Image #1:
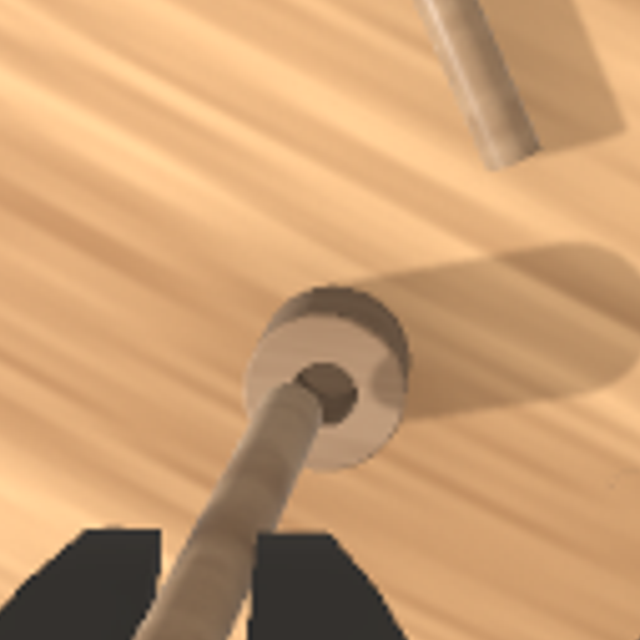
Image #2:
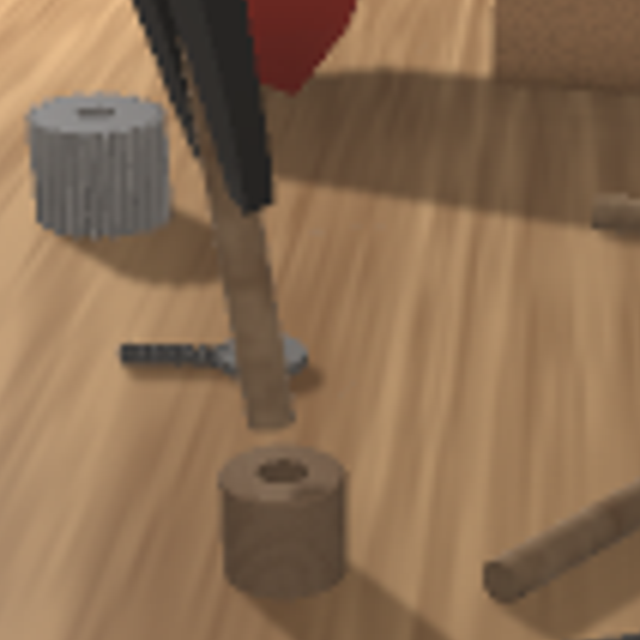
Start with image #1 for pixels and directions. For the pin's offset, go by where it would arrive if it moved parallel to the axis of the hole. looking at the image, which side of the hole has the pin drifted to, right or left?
left
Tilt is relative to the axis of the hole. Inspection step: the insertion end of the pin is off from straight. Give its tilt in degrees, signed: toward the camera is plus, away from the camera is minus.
7°
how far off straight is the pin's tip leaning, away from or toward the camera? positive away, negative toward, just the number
-7°
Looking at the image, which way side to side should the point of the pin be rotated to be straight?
Left
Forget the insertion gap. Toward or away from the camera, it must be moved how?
Toward the camera
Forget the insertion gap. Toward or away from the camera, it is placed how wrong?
Too far away from the camera
